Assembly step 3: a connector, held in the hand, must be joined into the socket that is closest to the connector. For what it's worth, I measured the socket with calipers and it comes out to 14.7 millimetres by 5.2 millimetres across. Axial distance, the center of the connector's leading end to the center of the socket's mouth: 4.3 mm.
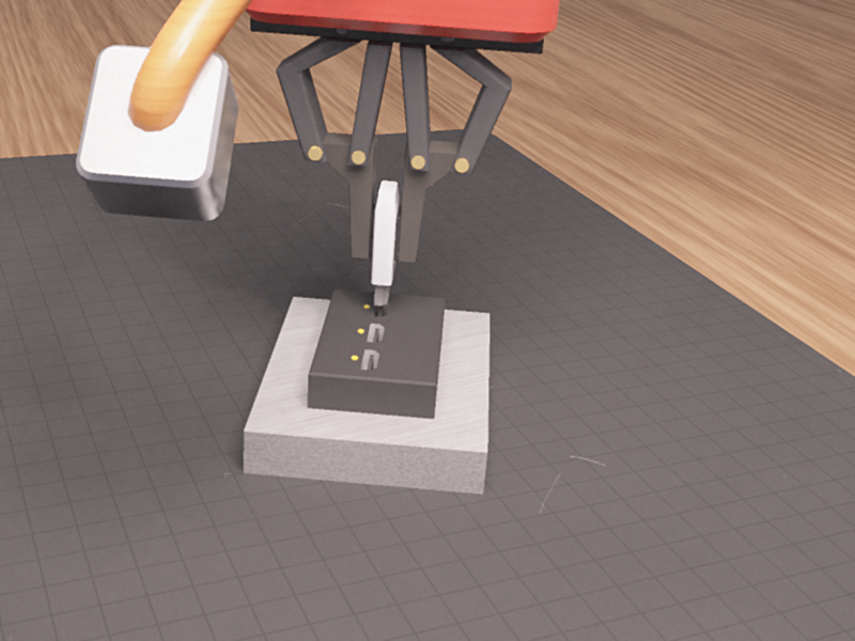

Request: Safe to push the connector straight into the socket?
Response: Yes. It's lined up and straight, so slide it straight in.
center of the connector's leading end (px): [382, 298]
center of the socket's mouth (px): [381, 308]
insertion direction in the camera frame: [-0.07, 0.90, 0.43]
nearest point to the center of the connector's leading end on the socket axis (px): [381, 298]
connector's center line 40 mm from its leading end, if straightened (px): [388, 196]
